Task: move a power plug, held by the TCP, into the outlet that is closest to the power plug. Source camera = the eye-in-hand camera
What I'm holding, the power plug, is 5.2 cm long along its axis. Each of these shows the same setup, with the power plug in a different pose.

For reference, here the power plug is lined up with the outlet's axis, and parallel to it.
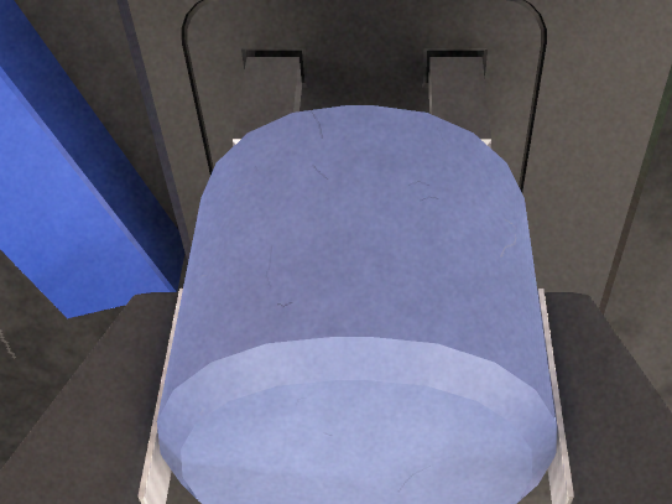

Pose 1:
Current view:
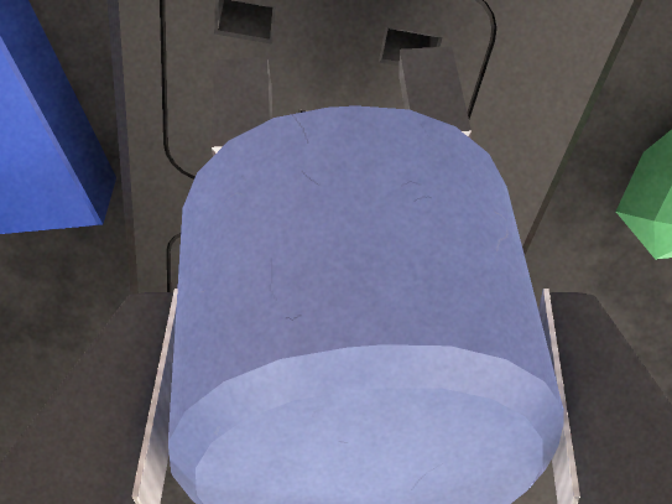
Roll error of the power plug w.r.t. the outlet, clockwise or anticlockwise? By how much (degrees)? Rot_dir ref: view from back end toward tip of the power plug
11 degrees anticlockwise
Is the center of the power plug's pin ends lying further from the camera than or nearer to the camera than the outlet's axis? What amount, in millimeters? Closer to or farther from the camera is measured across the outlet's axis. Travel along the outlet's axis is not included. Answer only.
3.2 mm nearer
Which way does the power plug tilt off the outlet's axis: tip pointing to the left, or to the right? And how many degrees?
6 degrees left
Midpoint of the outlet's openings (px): (319, 95)
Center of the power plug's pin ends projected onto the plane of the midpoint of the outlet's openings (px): (341, 78)
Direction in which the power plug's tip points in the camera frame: [-0.10, -0.81, 0.57]
